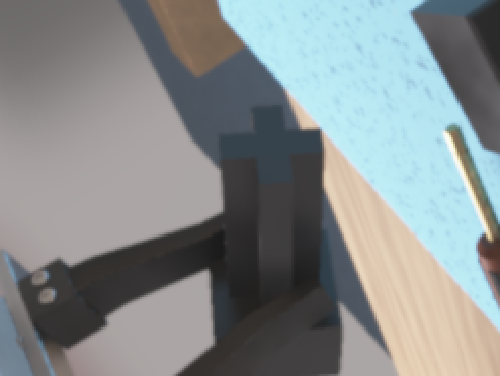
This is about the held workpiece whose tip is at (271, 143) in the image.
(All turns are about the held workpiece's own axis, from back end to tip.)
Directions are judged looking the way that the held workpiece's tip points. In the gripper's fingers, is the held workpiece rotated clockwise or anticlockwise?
anticlockwise
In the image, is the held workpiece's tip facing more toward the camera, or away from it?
toward
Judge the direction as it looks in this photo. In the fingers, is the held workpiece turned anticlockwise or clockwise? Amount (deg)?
19.5 degrees clockwise
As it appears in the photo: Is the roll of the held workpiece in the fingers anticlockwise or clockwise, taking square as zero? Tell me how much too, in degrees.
19.5 degrees clockwise
